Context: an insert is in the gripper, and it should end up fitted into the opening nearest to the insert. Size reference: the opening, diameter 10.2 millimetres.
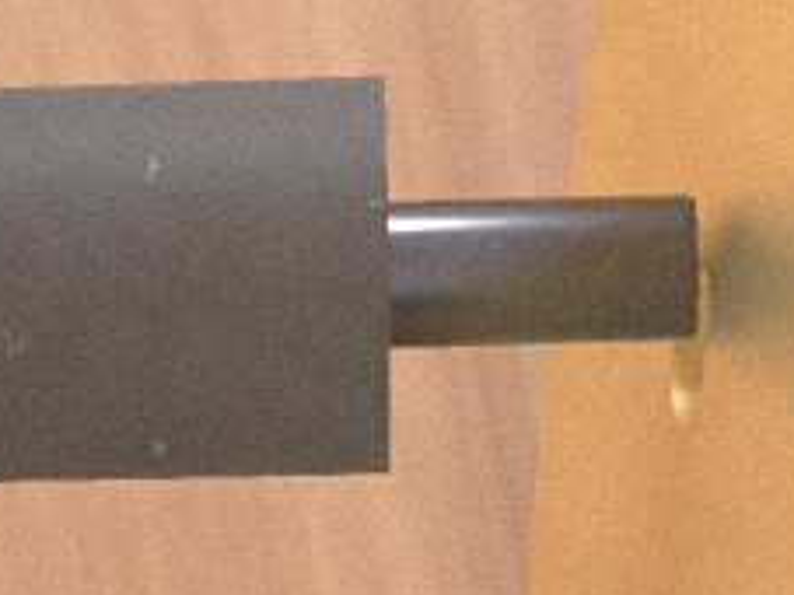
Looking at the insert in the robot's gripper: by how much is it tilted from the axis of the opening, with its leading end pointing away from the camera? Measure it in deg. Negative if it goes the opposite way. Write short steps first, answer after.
If it were straight, the insert would be seen about 78° from end-on
It's seen about 87° from end-on
Its tail end leans 87 - 78 = 9° further from the camera, so its leading end points nearer to the camera
Answer: -9

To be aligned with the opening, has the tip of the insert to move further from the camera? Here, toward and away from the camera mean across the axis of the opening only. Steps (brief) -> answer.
Leading end at (694, 267), opening at (690, 341)
Gap along the axis ≈ 0.9 mm
Pushed straight in, it lands at (709, 268)
Its miss has a component of 11.9 px nearer to the camera
Scale that way ≈ 3.43 px/mm
Offset = 11.9 / 3.43 = 3.5 mm
Answer: Yes

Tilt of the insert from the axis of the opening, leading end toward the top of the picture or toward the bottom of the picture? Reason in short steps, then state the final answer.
Leading end at (694, 267)
30 mm back along its center line: (194, 280)
If it were straight, that would be at (200, 227)
The difference has a component of 53.5 px toward the bottom of the picture
At about 16.51 px/mm, that's 53.5 / 16.51 = 3.2 mm
Its tail end leans asin(3.2 / 30) = 6° that way, so its leading end points toward the top of the picture
Answer: Up
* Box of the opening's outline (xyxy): [671, 258, 709, 425]
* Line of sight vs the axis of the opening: 78°
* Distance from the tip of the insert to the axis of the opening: 5.7 mm
